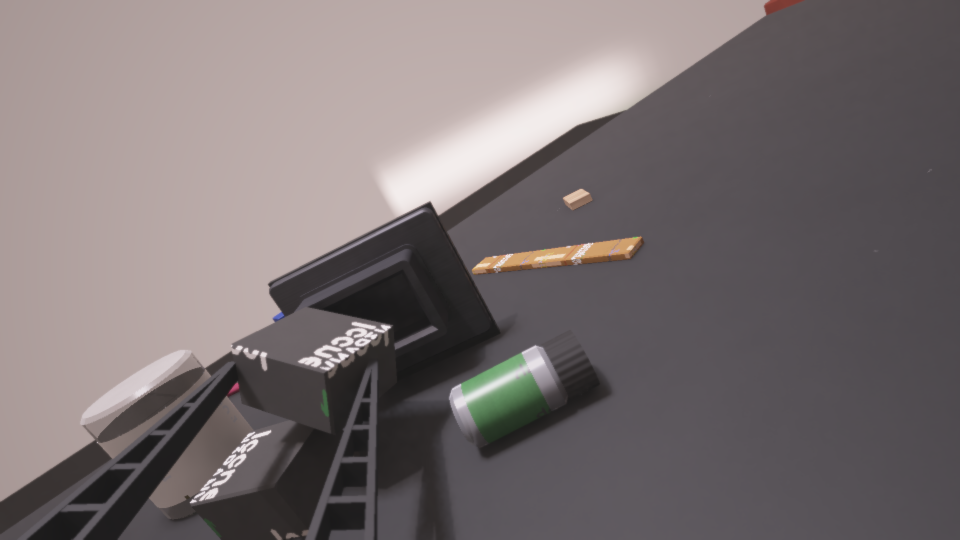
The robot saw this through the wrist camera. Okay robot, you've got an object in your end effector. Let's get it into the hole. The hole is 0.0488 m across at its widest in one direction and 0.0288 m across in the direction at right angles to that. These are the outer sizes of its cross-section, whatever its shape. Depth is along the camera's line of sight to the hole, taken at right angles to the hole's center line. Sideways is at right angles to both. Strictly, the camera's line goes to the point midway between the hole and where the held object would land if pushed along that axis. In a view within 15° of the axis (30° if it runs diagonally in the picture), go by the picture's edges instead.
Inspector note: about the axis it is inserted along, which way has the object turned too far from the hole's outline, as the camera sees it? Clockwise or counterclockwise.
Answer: clockwise

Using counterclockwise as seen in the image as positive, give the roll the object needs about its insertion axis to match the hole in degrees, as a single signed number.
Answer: 26

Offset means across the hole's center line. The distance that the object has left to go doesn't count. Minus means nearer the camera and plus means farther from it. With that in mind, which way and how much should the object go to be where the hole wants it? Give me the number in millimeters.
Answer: -5.1 mm

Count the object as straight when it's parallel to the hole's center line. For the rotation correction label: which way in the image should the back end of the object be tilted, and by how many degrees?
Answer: Right, 25°

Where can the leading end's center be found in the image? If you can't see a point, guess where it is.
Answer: (351, 342)

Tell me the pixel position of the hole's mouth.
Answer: (369, 324)

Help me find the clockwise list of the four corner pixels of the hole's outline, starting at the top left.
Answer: (306, 321), (401, 275), (432, 327), (340, 371)

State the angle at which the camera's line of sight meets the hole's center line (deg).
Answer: 27°

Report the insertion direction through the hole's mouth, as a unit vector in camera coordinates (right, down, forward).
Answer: [-0.03, -0.33, 0.94]

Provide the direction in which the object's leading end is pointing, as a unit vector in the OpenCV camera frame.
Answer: [0.43, -0.30, 0.86]

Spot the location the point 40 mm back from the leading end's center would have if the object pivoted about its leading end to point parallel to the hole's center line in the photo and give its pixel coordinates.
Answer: (328, 394)

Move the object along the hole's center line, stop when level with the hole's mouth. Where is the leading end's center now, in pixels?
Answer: (357, 330)
